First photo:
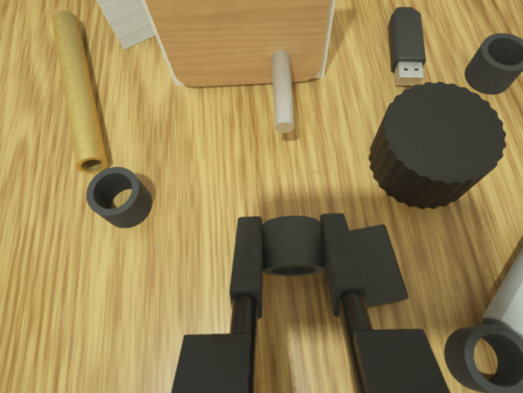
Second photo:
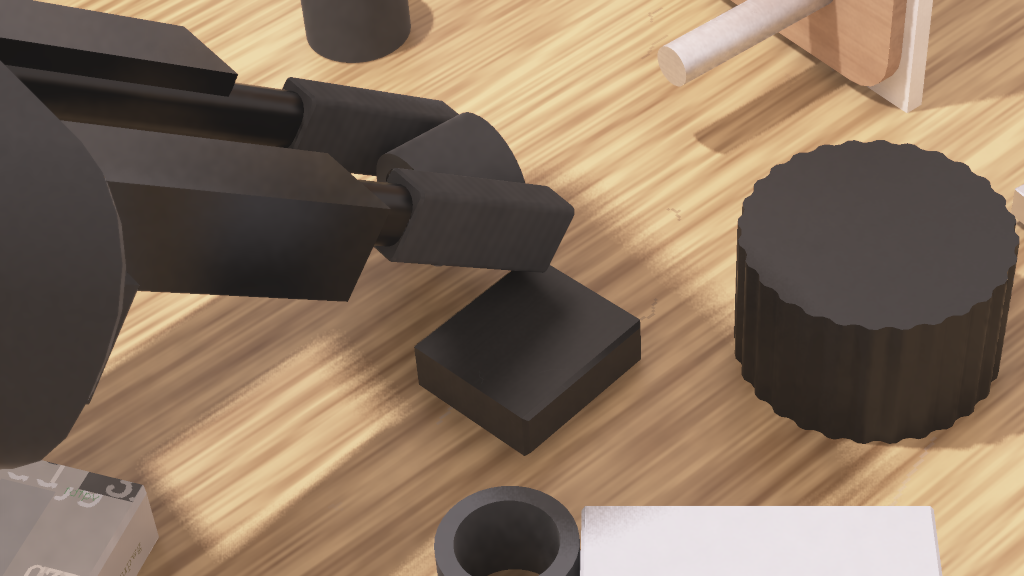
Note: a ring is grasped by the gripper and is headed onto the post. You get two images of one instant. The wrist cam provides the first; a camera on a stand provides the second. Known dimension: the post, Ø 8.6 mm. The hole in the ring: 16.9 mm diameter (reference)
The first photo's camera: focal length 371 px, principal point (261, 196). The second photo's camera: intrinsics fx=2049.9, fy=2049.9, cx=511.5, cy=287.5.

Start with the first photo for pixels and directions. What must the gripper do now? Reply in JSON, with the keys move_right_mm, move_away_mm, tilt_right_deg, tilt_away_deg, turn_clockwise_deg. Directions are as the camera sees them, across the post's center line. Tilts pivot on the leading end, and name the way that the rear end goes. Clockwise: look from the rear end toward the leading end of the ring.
{"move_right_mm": -0.7, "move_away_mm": 0.3, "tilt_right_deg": 0, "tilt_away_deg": 0, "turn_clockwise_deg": 0}
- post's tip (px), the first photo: (284, 127)
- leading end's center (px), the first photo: (291, 224)
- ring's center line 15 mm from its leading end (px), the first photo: (293, 262)
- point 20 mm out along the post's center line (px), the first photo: (286, 168)
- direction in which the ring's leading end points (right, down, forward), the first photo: [-0.02, -0.93, 0.38]
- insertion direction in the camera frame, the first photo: [-0.02, -0.93, 0.38]
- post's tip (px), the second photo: (671, 66)
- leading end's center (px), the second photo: (491, 167)
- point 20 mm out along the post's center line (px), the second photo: (592, 109)
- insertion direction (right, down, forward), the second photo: [0.79, -0.46, 0.41]
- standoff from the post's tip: 45 mm
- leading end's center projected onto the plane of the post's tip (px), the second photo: (674, 66)
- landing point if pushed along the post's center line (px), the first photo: (286, 127)
